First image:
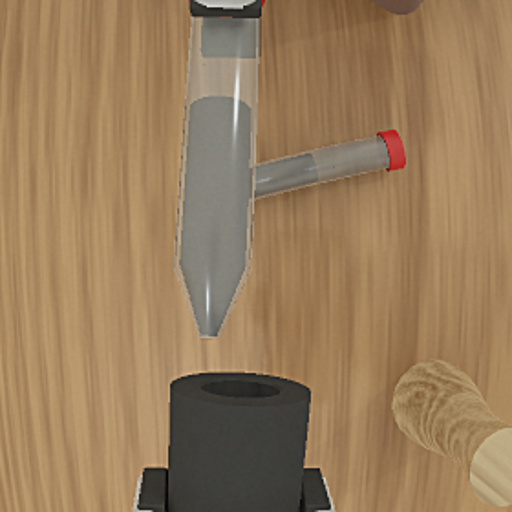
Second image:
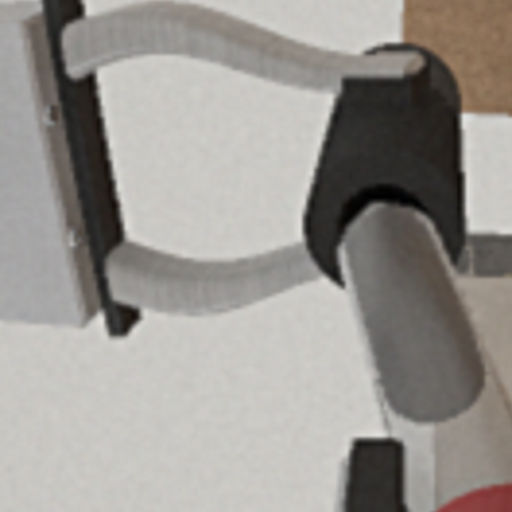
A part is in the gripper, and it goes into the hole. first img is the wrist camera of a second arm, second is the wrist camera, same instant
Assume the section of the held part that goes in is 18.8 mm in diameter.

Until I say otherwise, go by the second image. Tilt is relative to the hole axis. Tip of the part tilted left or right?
Left
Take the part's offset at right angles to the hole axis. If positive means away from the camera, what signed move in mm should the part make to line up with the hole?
+8.2 mm
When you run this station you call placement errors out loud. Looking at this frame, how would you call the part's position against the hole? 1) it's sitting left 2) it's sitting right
1
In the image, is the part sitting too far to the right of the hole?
No
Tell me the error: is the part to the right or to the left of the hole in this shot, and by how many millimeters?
To the left, 1.8 millimeters
